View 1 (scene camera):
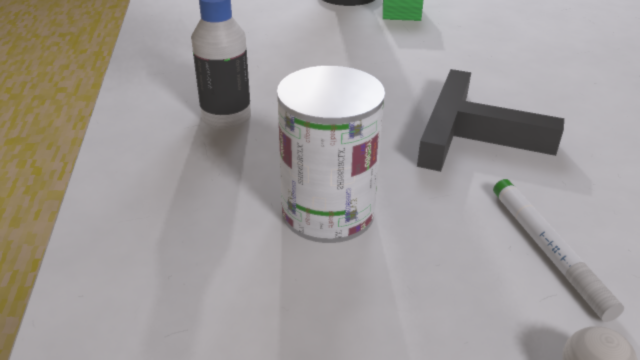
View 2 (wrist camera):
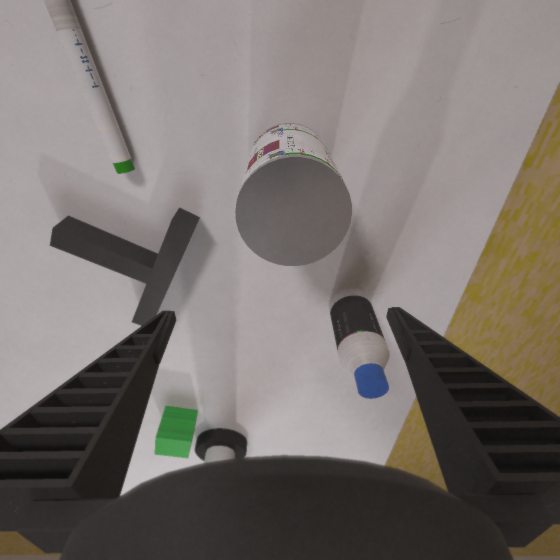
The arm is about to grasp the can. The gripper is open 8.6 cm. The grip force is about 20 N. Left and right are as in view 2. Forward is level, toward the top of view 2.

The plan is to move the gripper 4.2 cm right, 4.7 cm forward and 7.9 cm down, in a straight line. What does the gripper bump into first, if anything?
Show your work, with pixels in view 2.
Path of the gripper's tip: (281, 313) to (359, 146)
Height above the table: 20.1 cm to 12.2 cm
Nothing is in the way.
Answer: Nothing
